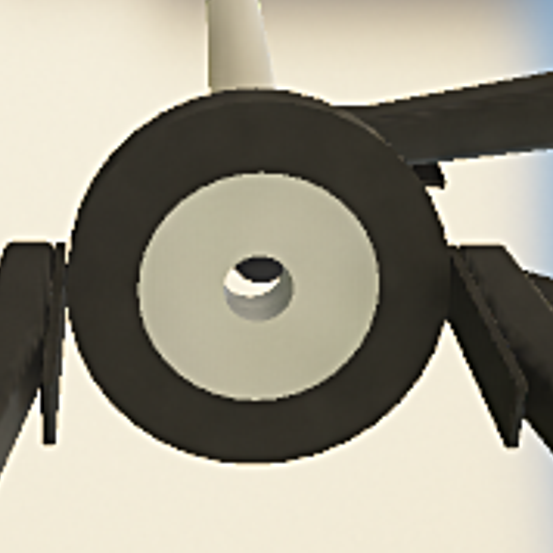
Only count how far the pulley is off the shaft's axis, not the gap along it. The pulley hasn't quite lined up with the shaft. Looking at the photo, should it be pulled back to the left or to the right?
It should be pulled back to the right.

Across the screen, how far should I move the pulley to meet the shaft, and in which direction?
2 mm to the right

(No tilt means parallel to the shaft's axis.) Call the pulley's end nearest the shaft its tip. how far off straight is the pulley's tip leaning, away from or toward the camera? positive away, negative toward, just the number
+6°

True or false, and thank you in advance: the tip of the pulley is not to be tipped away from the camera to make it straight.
True

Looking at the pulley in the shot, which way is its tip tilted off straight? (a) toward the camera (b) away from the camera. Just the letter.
b

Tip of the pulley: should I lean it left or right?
Right.

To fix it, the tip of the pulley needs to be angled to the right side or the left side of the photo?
It needs to be angled to the right side.
